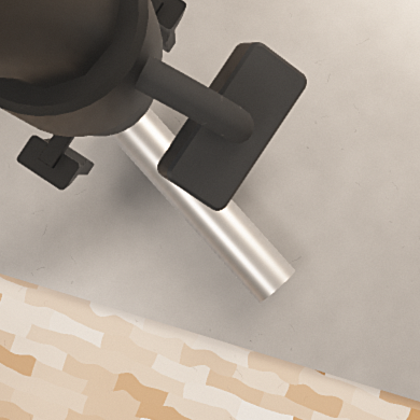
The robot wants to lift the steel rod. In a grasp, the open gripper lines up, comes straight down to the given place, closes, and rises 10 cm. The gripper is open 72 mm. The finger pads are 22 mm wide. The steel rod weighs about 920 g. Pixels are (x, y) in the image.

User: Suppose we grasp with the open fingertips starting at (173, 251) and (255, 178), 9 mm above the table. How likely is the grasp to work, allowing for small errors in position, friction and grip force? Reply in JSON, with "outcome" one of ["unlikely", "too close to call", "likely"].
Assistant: {"outcome": "likely"}
